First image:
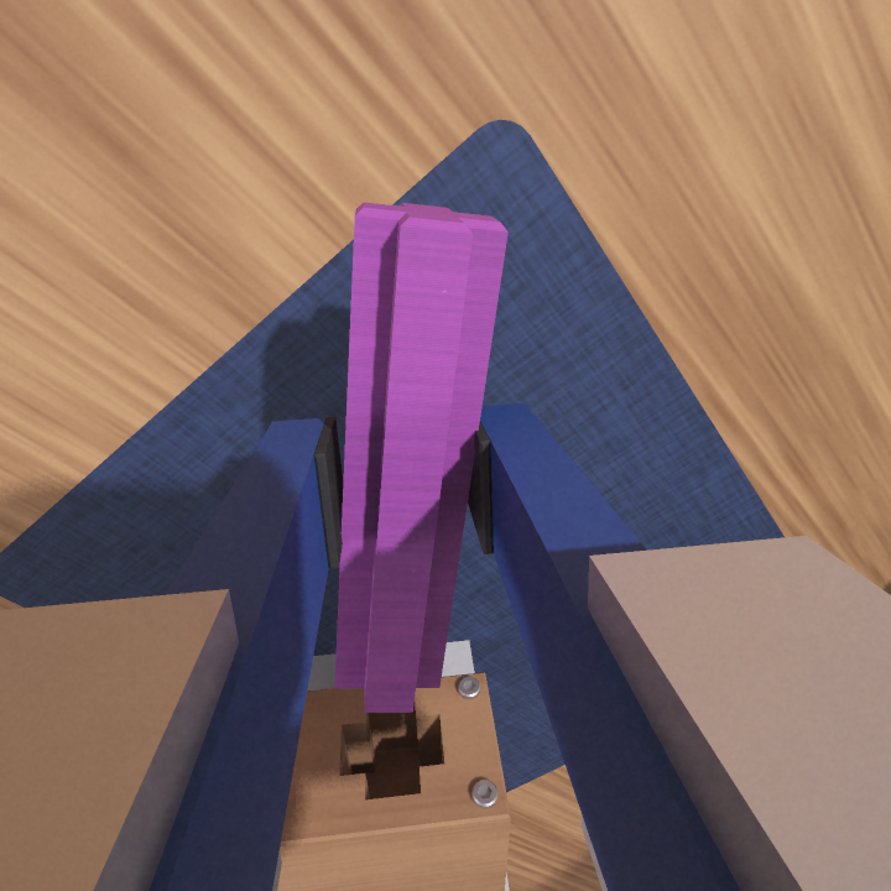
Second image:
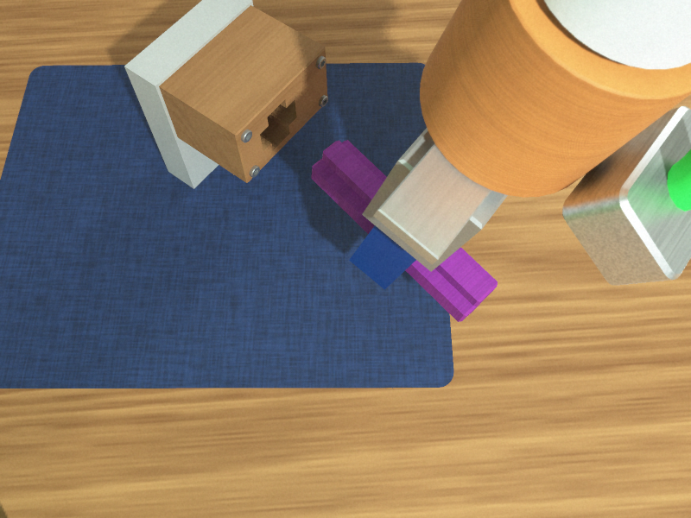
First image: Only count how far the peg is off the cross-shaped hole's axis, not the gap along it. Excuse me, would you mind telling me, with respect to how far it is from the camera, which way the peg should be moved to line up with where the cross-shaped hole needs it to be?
Farther from the camera

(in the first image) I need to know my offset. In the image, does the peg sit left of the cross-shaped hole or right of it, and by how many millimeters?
Right of it, 1.2 mm

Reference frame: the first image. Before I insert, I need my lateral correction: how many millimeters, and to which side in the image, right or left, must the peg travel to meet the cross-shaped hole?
1.2 mm, left

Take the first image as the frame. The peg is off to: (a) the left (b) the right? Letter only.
b

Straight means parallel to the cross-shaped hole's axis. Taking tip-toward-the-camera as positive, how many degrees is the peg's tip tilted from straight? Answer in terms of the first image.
7 degrees

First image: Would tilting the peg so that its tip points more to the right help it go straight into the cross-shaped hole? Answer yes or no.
yes

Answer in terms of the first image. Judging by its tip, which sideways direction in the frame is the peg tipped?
Left

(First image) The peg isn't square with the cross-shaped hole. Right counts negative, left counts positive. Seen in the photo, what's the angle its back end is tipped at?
-9°
